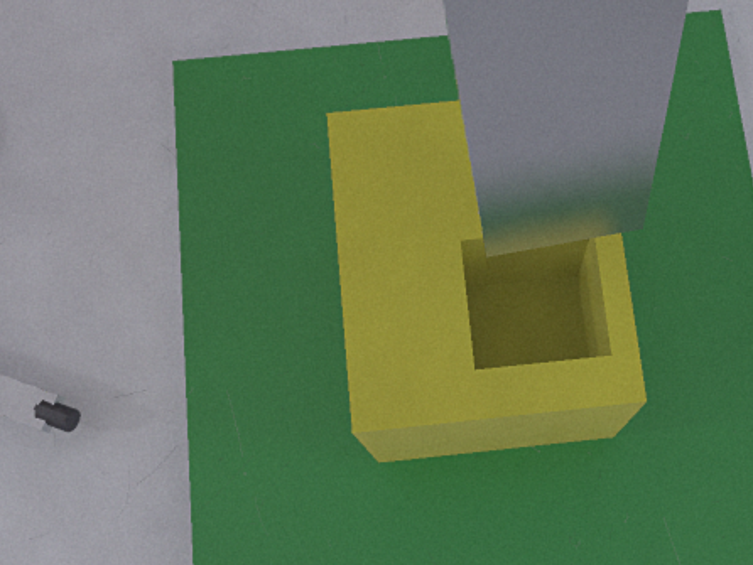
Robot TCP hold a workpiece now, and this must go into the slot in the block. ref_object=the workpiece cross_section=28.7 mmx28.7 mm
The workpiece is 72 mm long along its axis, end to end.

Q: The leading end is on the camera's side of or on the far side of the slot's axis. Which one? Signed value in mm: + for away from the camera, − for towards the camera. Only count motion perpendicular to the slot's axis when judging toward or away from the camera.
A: 14
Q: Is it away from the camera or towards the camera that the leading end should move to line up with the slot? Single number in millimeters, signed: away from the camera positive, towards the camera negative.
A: -14
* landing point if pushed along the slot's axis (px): [540, 236]
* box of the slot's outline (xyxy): [460, 226, 611, 369]
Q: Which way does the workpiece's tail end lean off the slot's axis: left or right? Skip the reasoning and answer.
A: left
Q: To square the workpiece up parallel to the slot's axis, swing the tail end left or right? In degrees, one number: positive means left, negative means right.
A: -6
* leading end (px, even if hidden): [550, 177]
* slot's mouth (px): [535, 297]
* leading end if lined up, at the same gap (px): [544, 247]
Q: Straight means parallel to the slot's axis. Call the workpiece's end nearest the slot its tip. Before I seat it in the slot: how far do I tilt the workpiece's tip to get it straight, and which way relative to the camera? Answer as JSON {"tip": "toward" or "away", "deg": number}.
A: {"tip": "away", "deg": 5}
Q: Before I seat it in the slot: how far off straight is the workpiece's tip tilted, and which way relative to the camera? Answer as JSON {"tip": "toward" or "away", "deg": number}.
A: {"tip": "toward", "deg": 5}
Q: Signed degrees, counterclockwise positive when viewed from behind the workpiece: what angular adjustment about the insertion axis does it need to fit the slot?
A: -3
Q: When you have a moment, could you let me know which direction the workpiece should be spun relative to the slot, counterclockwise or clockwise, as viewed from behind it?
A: Clockwise
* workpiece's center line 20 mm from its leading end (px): [549, 110]
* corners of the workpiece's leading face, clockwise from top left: [468, 129], [607, 104], [637, 228], [490, 254]
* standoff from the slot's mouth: 28 mm
